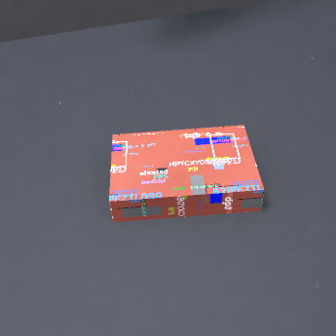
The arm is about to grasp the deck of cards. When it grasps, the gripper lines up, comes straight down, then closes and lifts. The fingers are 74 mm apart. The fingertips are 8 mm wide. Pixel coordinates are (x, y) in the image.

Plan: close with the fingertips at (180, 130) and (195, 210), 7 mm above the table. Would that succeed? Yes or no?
Yes
